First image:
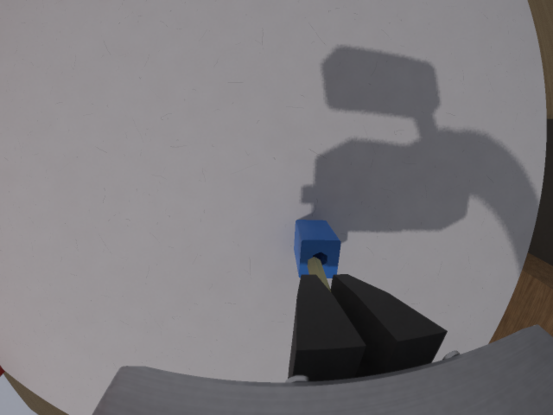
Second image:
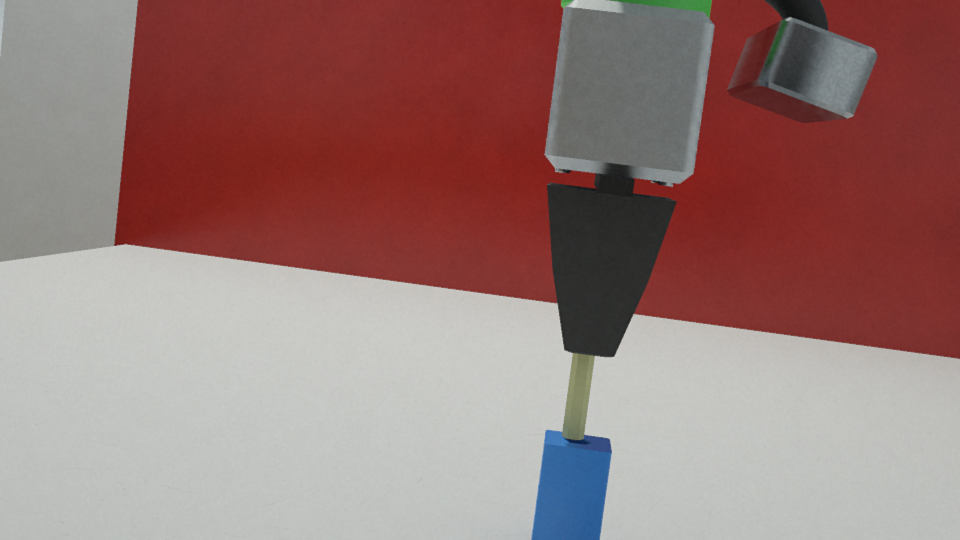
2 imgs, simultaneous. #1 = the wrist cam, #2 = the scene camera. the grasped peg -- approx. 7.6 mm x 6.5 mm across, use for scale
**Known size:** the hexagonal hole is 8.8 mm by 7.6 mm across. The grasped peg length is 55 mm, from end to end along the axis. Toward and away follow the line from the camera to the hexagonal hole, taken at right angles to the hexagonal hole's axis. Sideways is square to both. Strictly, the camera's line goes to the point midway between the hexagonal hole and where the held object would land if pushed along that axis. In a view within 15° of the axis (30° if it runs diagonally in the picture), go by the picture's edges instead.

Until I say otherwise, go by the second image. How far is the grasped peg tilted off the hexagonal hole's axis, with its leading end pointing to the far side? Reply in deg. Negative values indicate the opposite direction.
-1
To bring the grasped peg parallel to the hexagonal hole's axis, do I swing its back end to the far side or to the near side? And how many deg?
1° to the near side
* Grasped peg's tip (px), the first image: (313, 263)
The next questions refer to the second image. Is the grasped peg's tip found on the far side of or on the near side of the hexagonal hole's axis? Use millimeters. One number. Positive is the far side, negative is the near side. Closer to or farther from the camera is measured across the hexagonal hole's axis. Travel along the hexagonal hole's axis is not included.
+3.0
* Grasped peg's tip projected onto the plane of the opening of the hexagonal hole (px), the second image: (572, 438)
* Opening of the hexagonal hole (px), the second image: (577, 440)
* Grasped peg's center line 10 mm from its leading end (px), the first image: (316, 271)
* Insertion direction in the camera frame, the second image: [-0.13, 0.99, 0.09]
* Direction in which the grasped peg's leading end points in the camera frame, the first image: [0.03, -0.23, 0.97]
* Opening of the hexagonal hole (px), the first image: (319, 259)
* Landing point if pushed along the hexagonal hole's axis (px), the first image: (313, 262)
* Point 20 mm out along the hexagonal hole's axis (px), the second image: (585, 382)
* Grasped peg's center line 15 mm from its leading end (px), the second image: (578, 394)
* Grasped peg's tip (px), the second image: (572, 437)
